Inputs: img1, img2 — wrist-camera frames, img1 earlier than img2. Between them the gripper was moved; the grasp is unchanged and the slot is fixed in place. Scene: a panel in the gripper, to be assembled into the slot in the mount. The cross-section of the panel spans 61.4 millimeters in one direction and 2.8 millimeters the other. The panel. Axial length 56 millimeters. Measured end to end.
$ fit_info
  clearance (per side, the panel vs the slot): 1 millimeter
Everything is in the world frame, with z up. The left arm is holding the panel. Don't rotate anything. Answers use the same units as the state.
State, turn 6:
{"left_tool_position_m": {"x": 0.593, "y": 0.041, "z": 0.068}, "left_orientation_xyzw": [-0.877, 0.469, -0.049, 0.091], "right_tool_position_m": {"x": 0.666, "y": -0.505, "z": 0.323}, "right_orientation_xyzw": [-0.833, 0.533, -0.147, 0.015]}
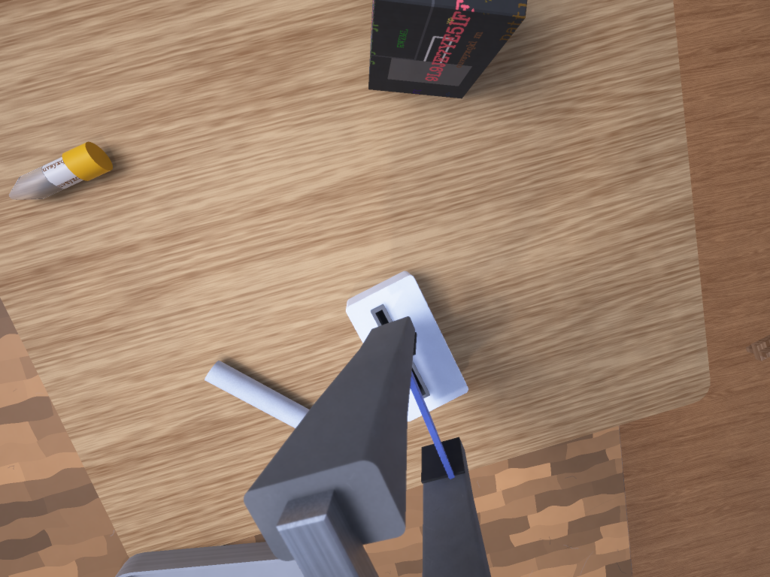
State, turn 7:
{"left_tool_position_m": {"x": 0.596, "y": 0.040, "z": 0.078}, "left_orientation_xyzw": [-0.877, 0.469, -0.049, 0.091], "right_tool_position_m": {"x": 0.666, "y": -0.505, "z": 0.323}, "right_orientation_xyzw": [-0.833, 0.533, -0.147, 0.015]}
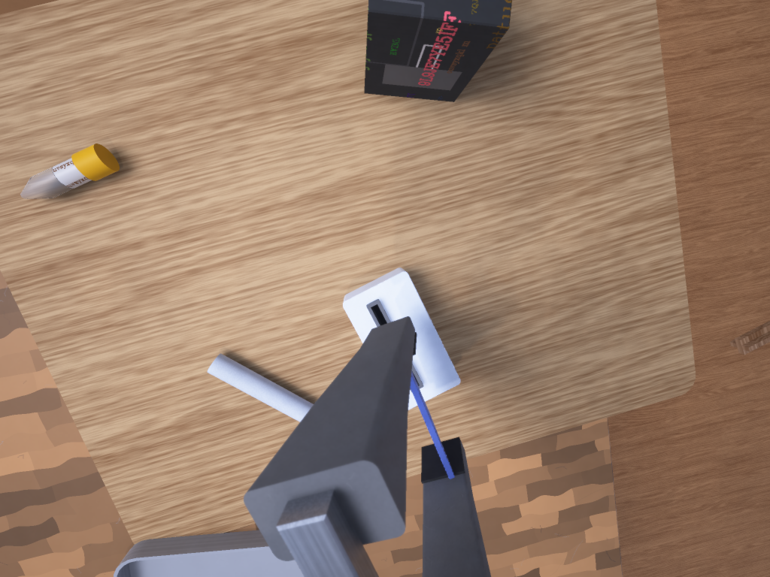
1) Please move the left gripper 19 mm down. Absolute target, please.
{"x": 0.596, "y": 0.040, "z": 0.059}
